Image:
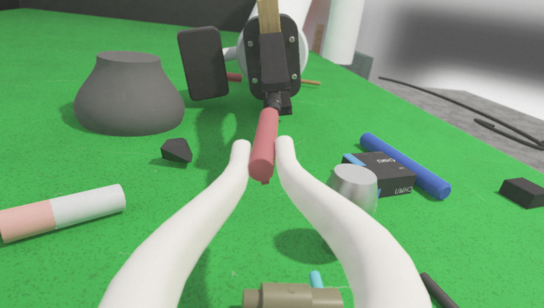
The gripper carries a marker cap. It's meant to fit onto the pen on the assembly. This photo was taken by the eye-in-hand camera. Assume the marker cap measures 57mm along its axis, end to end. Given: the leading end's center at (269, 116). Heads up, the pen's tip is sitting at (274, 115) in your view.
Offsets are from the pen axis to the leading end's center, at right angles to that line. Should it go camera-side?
No.
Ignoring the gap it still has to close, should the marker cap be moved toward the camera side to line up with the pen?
No
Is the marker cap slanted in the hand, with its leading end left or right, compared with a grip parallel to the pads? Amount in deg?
right, 4°
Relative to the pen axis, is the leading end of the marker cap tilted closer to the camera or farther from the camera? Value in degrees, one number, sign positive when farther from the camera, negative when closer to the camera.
0
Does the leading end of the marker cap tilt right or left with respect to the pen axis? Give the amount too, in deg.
right, 4°
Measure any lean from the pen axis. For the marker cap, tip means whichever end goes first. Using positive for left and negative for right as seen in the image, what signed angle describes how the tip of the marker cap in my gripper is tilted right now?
-4°
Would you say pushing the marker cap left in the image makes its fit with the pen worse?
Yes
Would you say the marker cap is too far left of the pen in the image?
Yes
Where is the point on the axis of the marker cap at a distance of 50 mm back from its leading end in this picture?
(262, 161)
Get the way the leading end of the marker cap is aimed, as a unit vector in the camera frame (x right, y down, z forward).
[0.05, -0.45, 0.89]
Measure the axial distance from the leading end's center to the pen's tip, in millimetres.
3.2 mm
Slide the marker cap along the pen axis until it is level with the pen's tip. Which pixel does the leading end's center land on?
(269, 114)
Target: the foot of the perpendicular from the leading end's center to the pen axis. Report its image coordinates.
(275, 117)
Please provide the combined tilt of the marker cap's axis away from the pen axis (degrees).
4°
